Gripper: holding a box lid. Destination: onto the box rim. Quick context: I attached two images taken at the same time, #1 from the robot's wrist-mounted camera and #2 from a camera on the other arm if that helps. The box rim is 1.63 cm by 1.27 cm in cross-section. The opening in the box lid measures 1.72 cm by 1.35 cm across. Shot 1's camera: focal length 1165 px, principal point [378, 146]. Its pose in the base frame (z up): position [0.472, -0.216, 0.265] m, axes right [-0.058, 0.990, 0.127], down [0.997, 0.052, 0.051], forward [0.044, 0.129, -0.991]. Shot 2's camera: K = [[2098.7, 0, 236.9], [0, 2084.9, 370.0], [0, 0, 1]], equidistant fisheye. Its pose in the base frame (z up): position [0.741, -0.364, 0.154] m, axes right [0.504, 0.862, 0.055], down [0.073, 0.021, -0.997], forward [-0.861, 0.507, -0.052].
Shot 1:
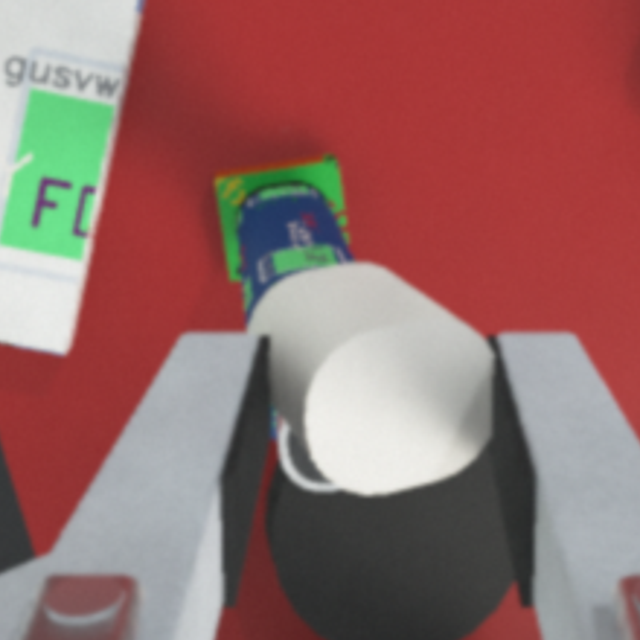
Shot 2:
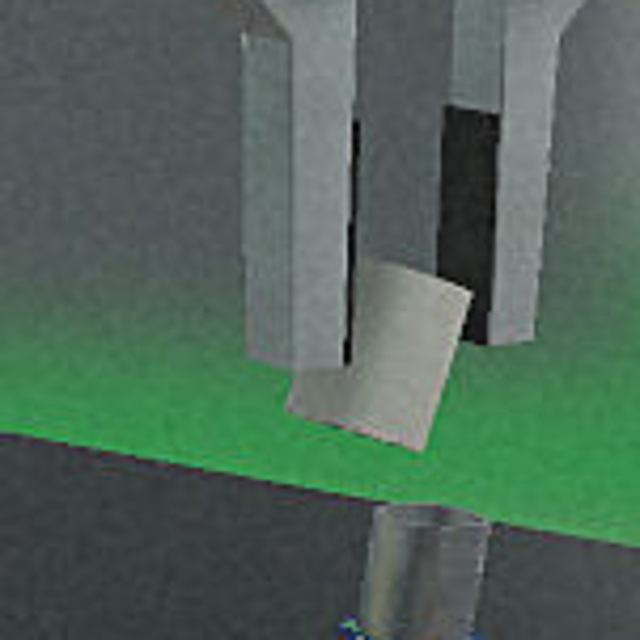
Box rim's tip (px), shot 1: [344, 440]
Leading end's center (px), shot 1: [332, 335]
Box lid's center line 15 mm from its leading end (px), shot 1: [376, 378]
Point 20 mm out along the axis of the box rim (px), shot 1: [365, 517]
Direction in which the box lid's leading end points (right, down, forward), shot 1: [-0.35, -0.15, 0.93]
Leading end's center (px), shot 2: [354, 432]
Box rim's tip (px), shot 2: [432, 514]
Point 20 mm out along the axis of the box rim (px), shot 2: [455, 368]
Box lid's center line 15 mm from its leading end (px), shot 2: [386, 328]
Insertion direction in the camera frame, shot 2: [-0.14, 0.98, 0.14]
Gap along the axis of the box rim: 7.6 mm
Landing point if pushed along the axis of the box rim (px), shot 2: [346, 485]
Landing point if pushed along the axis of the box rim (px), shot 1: [325, 315]
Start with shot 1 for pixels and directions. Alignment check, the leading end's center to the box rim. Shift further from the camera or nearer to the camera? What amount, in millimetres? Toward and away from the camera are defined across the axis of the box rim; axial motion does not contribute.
Further, 16.5 mm
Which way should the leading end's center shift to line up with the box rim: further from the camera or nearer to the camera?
Further
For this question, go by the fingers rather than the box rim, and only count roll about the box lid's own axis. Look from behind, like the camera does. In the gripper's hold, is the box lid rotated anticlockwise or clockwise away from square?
It's rotated anticlockwise by 4 degrees.
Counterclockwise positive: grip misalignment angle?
+4°
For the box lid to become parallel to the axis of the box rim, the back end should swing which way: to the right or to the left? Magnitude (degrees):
Left, 12 degrees
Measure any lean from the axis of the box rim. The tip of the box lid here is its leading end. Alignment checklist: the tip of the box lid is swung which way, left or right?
left
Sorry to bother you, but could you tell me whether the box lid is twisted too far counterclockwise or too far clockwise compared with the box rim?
Clockwise
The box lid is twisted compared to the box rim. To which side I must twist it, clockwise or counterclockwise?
Counterclockwise
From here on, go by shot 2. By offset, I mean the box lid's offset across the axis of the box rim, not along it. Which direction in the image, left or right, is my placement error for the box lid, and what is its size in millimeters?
Left, 12.3 mm
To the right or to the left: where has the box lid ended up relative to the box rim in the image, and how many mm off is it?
To the left, 12.3 mm
